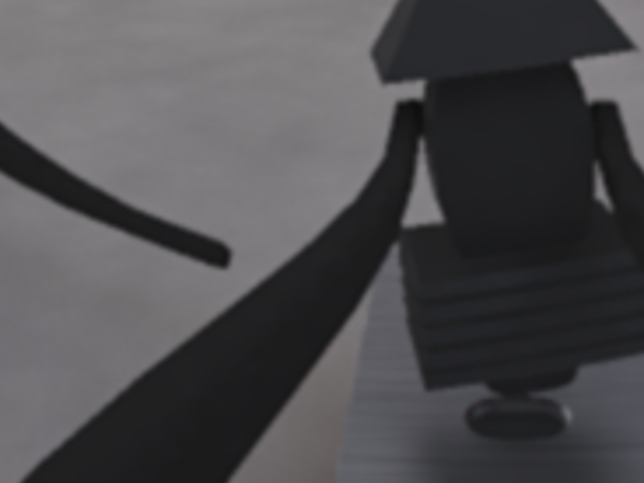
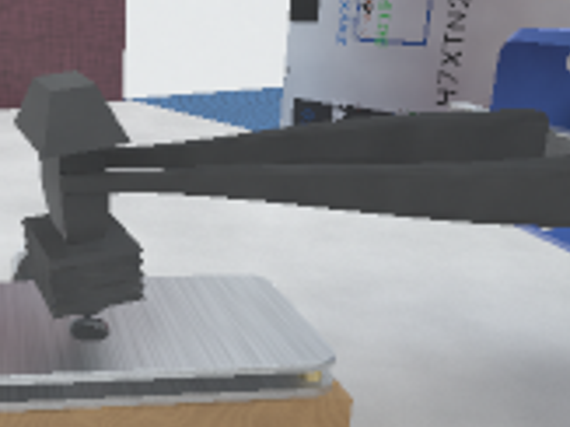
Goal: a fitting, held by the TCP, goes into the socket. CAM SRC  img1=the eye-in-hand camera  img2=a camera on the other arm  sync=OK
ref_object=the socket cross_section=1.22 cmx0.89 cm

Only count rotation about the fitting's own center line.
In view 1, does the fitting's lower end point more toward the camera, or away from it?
away
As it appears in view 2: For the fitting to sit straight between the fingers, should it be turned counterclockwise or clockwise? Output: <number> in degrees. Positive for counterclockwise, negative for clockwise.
-9.8
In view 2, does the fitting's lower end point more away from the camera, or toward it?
away
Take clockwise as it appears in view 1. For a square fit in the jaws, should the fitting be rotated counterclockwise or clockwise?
clockwise
